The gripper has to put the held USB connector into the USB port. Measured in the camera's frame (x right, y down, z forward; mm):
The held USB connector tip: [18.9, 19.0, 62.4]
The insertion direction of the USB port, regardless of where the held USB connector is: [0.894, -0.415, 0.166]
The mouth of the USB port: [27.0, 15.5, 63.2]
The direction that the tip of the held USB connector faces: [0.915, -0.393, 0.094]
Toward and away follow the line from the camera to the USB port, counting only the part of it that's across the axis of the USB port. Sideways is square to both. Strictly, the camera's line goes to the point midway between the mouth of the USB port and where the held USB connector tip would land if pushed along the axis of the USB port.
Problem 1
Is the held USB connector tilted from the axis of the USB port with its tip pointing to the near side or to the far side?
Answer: Near side
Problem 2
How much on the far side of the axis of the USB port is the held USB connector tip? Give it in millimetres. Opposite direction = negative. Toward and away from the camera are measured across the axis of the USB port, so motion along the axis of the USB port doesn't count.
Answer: 0.5
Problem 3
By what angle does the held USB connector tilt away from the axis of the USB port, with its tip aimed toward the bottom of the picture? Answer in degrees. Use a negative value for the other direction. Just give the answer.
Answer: 3
